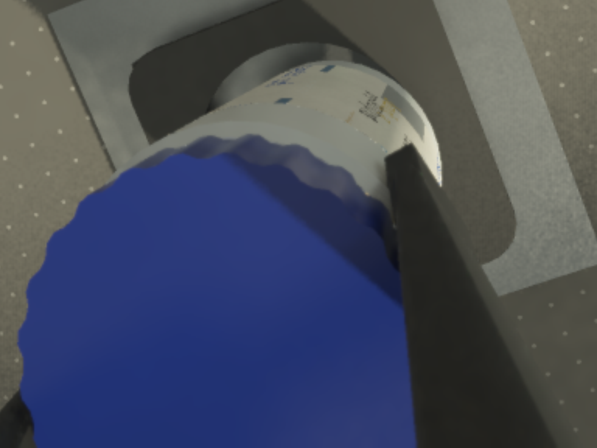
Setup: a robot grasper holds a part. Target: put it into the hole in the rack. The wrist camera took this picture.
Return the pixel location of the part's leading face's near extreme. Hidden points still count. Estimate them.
(353, 69)
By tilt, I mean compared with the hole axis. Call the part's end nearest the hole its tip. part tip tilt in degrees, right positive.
6
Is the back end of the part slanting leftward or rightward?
It slants leftward.
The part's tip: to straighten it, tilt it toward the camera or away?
Toward, by 7°.
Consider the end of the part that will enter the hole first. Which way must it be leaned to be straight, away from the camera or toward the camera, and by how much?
Toward the camera, 7°
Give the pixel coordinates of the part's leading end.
(334, 165)
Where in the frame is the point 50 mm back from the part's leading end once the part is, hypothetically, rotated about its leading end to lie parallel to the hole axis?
(320, 257)
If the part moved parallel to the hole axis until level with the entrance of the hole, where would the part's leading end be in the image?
(335, 158)
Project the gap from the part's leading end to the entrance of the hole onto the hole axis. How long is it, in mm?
4.8 mm
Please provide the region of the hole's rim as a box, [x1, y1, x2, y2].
[198, 42, 427, 263]
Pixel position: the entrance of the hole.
(311, 155)
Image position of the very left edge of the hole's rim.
(199, 133)
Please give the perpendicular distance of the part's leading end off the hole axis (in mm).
6.9 mm
